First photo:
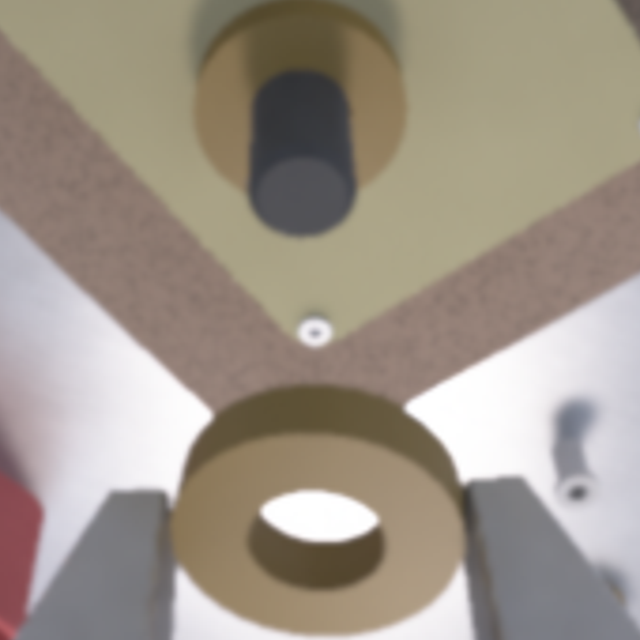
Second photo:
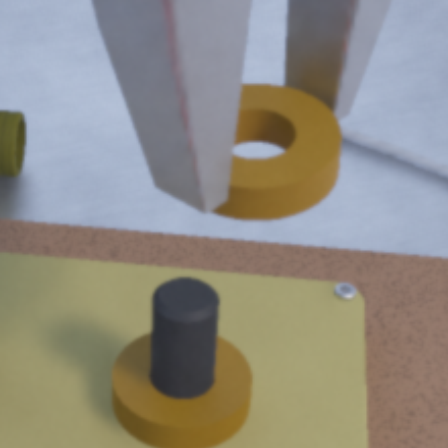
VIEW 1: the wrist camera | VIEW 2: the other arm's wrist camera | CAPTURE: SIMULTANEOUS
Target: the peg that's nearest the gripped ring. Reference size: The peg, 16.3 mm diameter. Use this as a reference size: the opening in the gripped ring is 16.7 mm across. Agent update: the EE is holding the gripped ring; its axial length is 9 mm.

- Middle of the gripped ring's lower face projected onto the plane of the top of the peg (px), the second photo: (242, 323)
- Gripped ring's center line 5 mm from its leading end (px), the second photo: (255, 148)
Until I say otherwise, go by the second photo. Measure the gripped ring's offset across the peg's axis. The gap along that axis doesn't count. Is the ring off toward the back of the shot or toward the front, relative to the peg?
Toward the front
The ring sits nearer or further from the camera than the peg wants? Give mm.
Nearer, 9 mm.
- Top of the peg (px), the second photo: (186, 294)
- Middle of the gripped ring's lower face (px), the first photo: (321, 492)
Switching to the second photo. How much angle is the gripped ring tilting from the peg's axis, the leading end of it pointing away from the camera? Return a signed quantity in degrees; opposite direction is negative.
4
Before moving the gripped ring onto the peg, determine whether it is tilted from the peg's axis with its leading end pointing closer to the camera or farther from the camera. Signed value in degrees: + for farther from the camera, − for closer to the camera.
4
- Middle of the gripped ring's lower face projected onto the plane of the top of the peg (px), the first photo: (313, 288)
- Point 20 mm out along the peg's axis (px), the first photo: (304, 273)
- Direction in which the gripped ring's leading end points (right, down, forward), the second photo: [0.03, 0.75, 0.66]
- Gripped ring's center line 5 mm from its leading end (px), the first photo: (318, 520)
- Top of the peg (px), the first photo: (302, 196)
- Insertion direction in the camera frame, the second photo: [-0.03, 0.79, 0.61]
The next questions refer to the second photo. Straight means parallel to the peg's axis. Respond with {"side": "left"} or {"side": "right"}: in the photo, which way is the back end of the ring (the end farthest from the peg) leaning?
{"side": "left"}
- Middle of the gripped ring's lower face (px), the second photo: (255, 166)
